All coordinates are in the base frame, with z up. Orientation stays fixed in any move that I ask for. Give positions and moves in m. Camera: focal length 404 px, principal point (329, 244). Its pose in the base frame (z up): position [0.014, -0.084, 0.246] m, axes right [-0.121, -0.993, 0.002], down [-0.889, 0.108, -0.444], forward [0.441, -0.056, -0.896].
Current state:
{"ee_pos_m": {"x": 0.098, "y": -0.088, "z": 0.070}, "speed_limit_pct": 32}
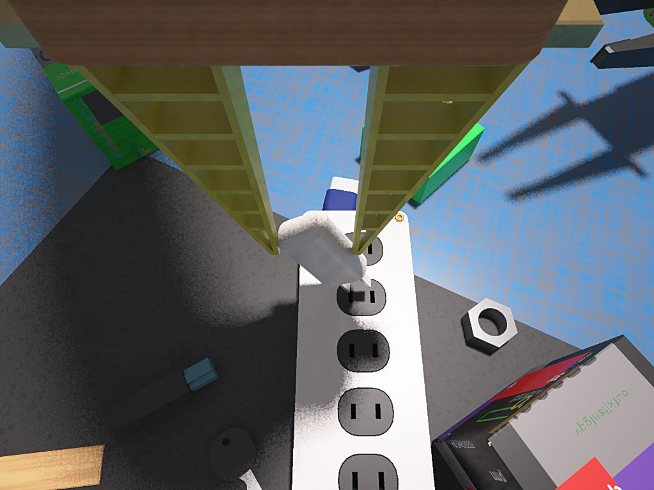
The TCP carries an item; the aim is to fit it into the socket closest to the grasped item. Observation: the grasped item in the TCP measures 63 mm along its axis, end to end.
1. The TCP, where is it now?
{"x": 0.098, "y": -0.088, "z": 0.070}
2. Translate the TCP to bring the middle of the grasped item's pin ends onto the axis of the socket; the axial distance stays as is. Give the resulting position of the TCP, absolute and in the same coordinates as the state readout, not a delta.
{"x": 0.095, "y": -0.090, "z": 0.070}
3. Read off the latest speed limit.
32%
